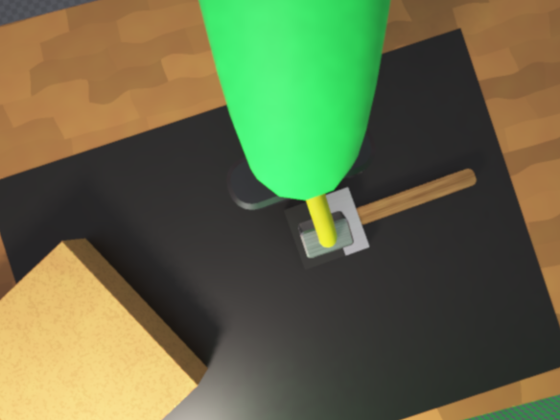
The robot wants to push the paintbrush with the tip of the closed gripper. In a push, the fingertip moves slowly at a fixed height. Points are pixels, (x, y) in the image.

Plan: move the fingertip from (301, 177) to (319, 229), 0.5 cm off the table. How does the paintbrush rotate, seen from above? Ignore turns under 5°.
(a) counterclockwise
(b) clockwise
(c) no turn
a
